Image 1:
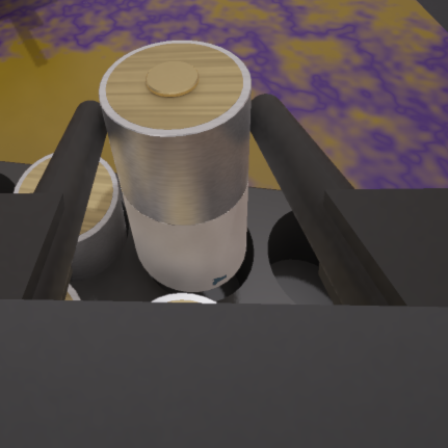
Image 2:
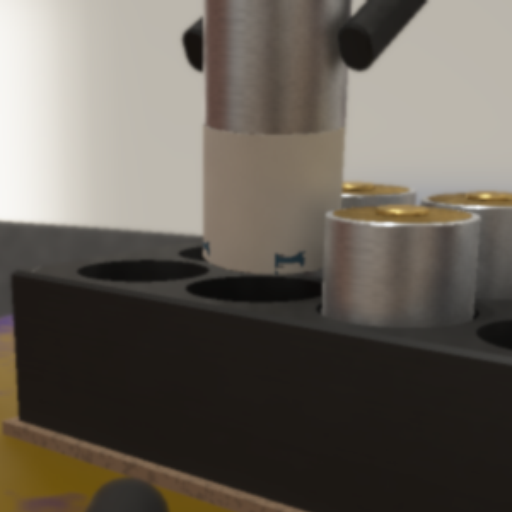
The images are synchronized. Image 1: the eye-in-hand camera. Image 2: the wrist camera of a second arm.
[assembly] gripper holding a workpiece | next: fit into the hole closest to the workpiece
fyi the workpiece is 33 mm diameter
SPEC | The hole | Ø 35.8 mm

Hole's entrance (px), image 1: (195, 242)
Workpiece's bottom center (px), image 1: (189, 237)
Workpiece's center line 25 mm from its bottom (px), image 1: (183, 185)
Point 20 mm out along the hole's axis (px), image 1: (197, 210)
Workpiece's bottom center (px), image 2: (270, 256)
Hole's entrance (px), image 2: (257, 288)
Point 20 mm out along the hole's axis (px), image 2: (258, 205)
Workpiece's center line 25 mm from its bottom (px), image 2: (273, 152)
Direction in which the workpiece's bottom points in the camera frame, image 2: [0.00, 0.92, 0.40]
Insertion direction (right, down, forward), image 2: [0.00, 0.96, 0.29]
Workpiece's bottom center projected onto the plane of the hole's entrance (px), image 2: (270, 287)
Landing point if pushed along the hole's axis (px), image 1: (189, 249)
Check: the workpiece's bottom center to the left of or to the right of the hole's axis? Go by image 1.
Left
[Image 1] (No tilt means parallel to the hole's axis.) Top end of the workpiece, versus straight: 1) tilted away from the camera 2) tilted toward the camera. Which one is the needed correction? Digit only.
2
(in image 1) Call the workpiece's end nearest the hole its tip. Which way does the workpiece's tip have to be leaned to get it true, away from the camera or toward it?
Away
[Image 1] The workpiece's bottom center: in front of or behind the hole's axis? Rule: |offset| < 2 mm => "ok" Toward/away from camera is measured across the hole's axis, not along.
In front
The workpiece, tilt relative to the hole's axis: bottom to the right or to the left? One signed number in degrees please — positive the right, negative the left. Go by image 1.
+4
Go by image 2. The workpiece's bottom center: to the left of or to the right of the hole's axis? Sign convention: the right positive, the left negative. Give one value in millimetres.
+3.0
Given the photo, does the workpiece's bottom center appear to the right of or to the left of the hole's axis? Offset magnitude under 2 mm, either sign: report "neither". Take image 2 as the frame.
Right
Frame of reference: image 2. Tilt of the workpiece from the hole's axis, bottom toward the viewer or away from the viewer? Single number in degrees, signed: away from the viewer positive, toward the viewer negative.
+7
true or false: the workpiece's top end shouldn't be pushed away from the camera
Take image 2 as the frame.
false
